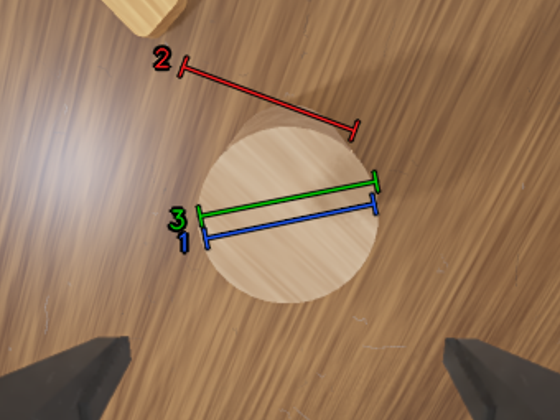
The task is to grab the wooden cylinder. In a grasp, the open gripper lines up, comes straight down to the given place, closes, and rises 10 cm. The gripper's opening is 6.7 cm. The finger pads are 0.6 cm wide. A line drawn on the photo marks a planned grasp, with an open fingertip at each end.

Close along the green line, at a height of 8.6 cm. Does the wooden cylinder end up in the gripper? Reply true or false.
true
